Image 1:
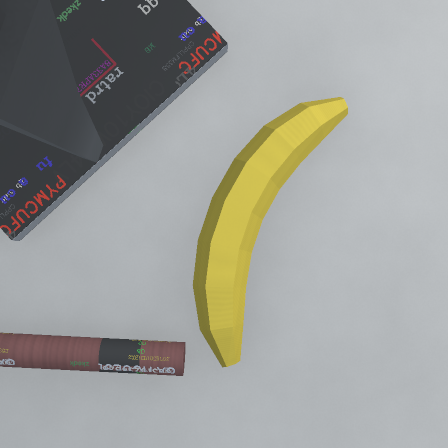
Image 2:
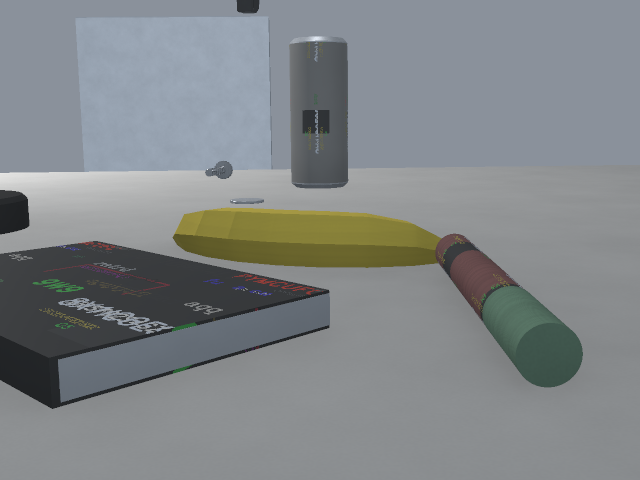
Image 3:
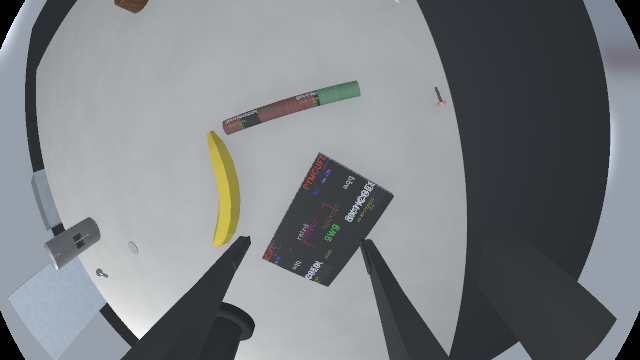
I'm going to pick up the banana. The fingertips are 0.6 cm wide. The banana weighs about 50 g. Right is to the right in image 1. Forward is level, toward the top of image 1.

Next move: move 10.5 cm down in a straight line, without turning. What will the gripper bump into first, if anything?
The notebook
